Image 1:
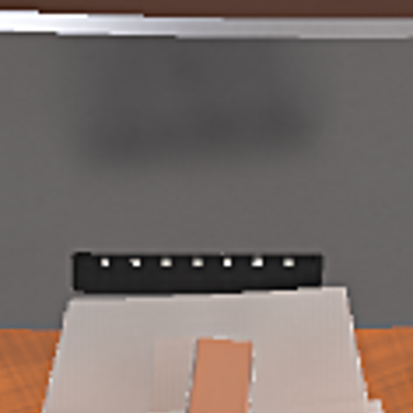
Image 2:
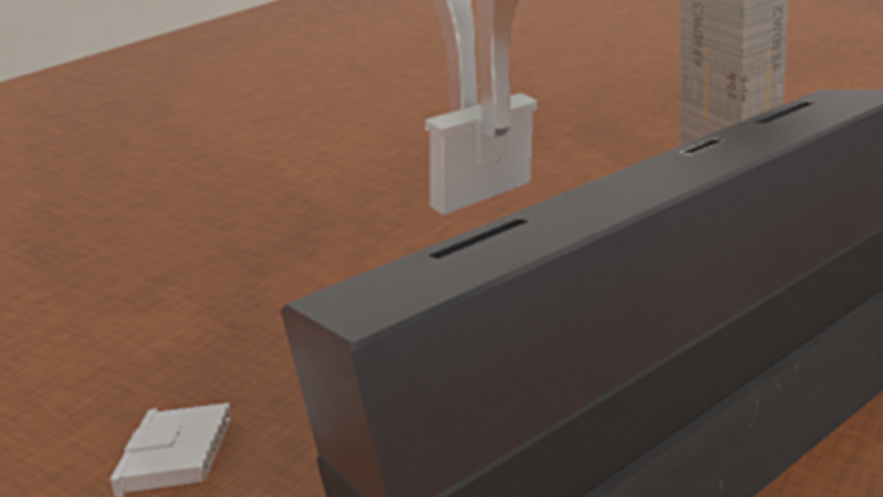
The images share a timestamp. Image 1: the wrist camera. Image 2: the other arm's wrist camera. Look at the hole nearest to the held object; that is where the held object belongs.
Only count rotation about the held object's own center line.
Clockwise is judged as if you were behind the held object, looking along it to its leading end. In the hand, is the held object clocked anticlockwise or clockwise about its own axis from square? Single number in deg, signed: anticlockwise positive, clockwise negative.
7
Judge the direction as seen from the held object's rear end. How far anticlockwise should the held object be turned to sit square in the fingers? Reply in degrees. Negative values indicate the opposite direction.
-7
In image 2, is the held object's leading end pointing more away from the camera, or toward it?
away
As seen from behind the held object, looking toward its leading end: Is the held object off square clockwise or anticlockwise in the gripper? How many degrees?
anticlockwise, 7°
